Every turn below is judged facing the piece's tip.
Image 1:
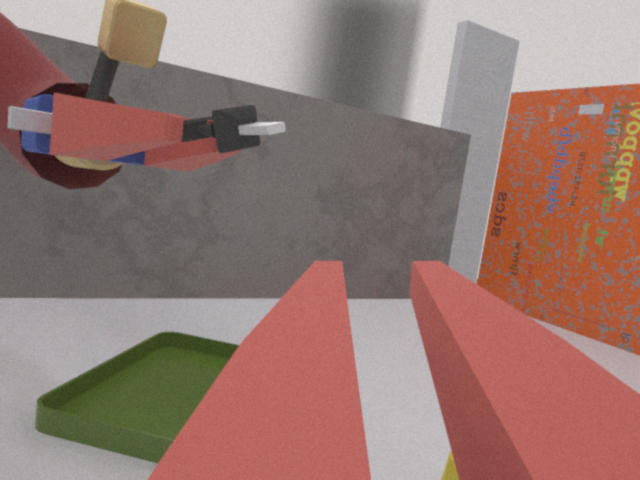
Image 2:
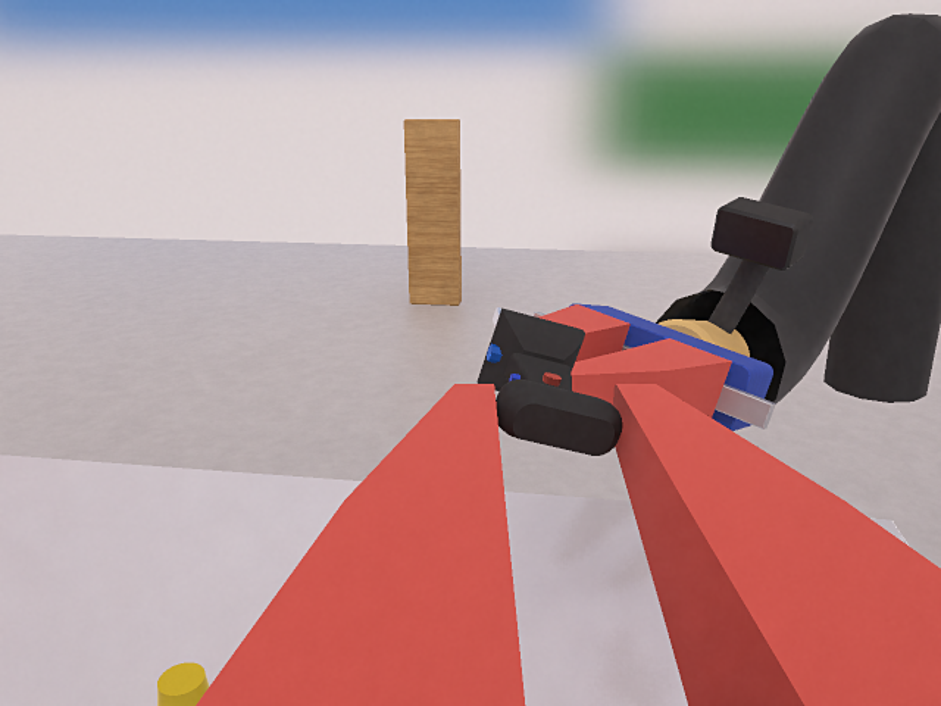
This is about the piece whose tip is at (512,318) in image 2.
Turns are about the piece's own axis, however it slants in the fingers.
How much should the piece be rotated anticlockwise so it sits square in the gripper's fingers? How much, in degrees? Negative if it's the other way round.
-17
